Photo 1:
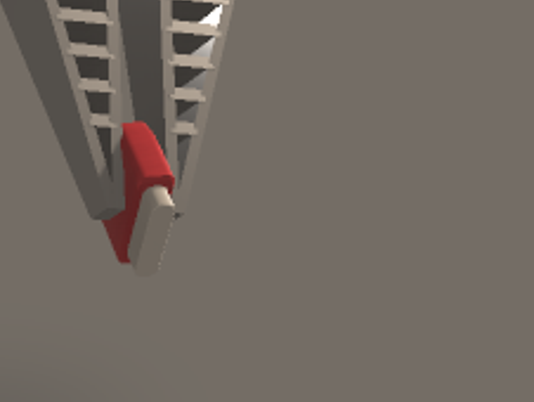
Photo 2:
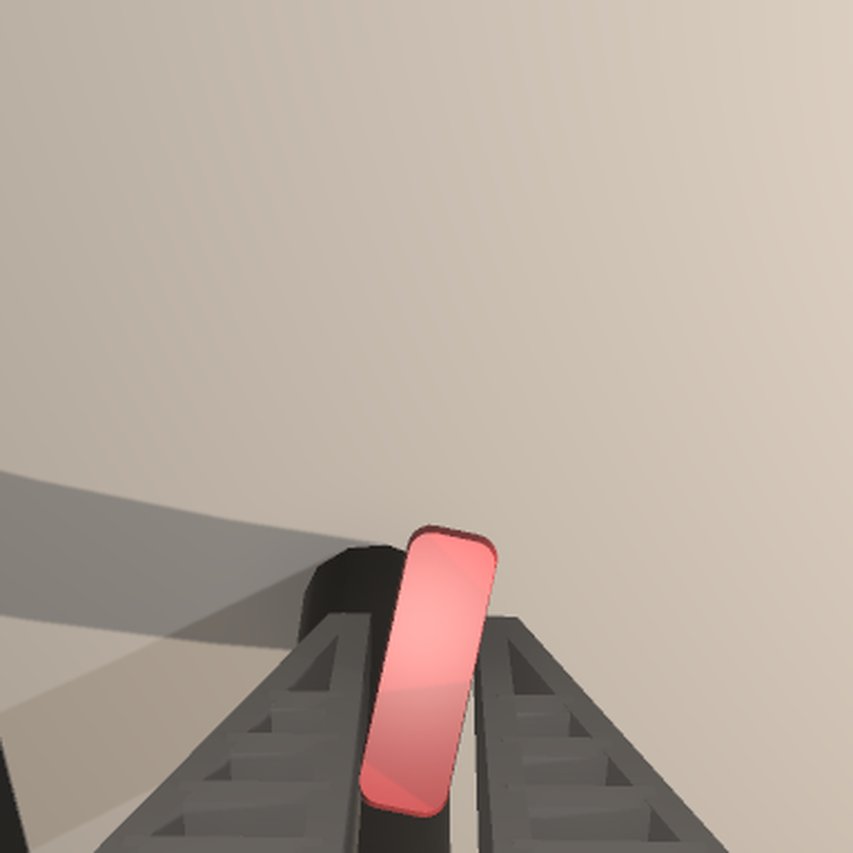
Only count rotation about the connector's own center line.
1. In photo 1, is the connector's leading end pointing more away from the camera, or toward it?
Toward
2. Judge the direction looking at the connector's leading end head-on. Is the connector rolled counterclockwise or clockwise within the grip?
Counterclockwise
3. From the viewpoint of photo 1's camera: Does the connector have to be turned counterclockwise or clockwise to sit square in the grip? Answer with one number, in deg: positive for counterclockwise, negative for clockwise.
-11
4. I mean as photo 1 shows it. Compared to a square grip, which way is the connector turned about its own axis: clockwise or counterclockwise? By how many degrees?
11° counterclockwise
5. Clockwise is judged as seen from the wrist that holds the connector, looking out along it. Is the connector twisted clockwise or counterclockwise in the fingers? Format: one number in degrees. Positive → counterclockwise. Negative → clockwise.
-11
